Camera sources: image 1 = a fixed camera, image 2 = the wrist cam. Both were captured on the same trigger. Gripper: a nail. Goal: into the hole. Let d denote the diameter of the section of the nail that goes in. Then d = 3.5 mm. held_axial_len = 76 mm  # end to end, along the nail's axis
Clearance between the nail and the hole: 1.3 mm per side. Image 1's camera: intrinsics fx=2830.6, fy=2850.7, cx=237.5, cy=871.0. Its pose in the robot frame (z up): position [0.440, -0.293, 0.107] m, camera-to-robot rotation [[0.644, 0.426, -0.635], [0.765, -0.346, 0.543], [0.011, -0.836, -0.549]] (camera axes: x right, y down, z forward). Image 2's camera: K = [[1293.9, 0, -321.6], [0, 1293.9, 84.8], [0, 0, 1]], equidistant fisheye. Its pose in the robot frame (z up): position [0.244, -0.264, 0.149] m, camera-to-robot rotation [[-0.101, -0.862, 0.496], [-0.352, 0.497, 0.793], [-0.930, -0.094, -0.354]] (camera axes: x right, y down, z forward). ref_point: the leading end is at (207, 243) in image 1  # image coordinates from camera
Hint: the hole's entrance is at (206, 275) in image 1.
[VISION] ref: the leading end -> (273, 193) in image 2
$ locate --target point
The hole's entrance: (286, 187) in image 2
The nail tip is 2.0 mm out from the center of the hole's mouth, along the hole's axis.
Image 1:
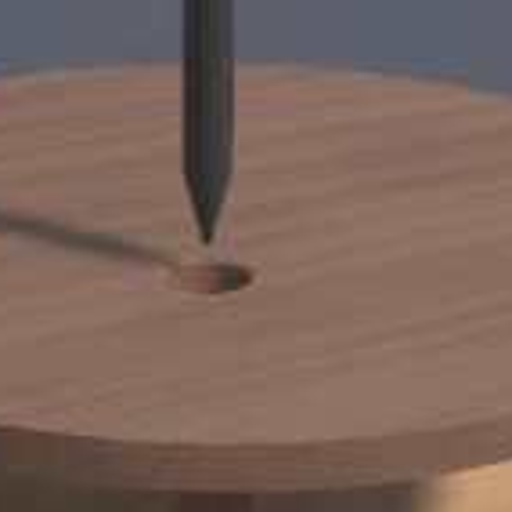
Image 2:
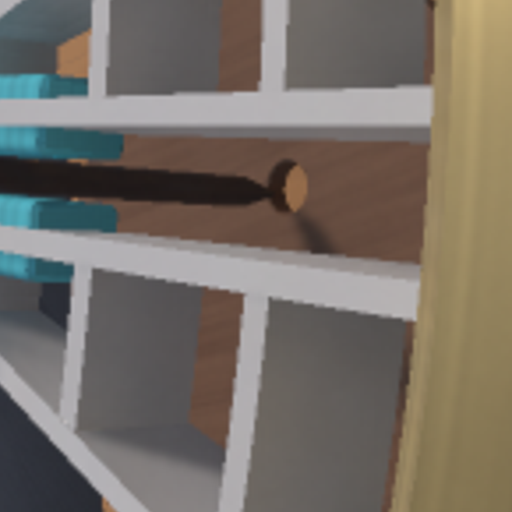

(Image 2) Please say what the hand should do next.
It's lined up and straight, so slide it straight in.
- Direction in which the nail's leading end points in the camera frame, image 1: [-0.01, 0.84, 0.55]
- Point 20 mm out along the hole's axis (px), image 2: (163, 178)
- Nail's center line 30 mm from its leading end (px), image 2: (77, 180)
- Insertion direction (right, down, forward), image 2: [0.93, 0.09, 0.35]
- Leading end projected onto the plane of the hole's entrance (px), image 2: (284, 194)
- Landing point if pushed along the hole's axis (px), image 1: (206, 270)
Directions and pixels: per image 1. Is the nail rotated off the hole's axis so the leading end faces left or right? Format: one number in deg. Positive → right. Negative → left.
0
